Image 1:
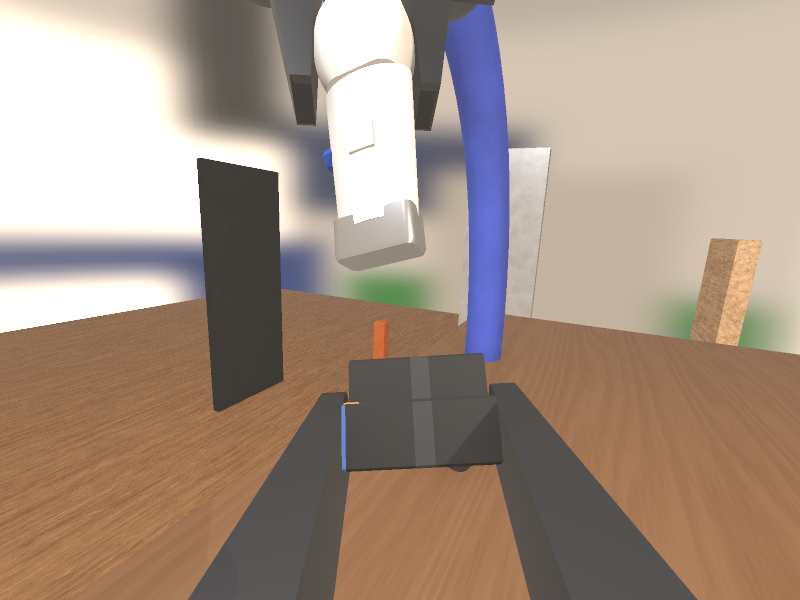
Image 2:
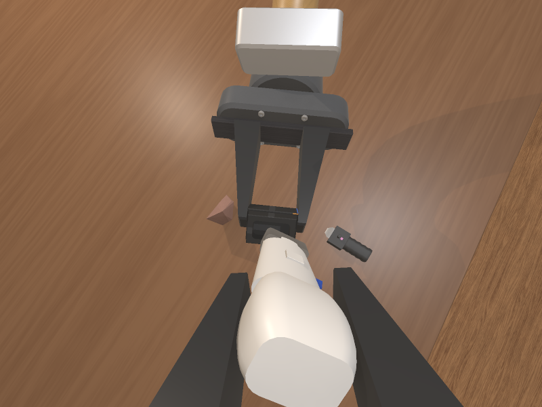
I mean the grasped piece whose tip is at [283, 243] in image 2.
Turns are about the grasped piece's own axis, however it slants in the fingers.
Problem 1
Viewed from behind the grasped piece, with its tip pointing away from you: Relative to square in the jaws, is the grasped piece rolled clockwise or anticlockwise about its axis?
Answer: clockwise

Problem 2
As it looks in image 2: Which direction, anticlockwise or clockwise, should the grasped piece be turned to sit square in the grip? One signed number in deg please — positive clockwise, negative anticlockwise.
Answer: -30

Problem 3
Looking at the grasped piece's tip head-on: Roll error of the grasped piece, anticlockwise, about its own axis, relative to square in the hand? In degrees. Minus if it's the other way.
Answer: +30
